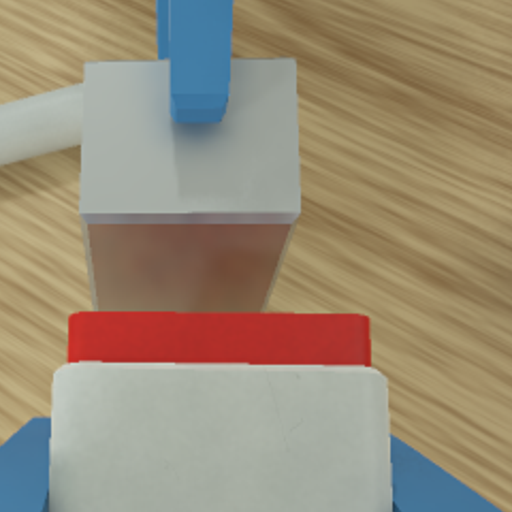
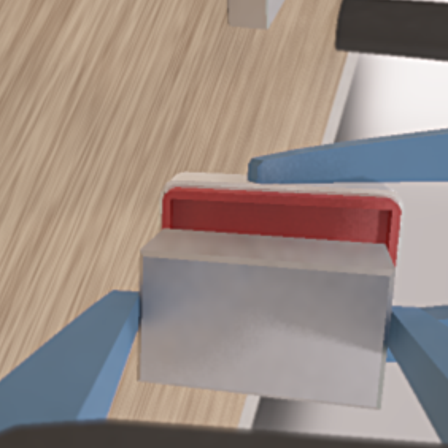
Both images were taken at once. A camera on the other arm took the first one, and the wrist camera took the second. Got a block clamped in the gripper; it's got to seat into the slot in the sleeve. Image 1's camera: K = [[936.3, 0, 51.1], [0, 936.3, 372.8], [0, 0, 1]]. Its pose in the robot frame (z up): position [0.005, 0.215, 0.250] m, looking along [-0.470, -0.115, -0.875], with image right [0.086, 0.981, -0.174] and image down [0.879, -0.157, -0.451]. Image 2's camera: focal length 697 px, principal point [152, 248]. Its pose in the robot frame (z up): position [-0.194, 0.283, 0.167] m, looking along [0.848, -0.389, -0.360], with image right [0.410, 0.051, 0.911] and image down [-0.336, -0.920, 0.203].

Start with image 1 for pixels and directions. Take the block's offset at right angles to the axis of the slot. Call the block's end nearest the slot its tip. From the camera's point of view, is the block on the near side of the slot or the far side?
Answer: The far side.
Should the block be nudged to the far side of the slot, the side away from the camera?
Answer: No
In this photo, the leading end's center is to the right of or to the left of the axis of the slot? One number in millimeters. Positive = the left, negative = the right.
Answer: 3.1
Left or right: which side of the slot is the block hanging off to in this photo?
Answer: left
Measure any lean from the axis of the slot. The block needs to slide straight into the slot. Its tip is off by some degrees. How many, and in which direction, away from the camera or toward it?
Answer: 3 degrees, toward the camera.
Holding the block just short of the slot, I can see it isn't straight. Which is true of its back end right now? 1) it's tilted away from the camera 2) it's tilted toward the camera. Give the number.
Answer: 1
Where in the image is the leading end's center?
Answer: [181, 289]
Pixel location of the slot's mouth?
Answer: [203, 367]
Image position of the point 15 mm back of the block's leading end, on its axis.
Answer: [181, 192]
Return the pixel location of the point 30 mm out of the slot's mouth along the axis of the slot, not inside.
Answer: [203, 161]
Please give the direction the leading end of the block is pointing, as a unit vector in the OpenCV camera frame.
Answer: [-0.04, 0.96, -0.28]
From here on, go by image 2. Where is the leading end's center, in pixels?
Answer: [266, 295]
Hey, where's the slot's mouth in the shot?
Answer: [274, 268]
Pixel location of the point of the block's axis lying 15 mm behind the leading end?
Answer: [261, 317]
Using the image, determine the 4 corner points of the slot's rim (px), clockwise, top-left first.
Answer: [170, 198], [392, 210], [379, 339], [166, 322]
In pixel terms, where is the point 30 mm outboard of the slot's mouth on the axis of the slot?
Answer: [274, 309]
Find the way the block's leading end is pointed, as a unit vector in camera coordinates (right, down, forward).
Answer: [0.22, -0.22, 0.95]
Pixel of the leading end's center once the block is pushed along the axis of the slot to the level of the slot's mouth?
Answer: [267, 281]
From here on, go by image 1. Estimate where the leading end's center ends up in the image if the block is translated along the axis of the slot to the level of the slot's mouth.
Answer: [180, 369]
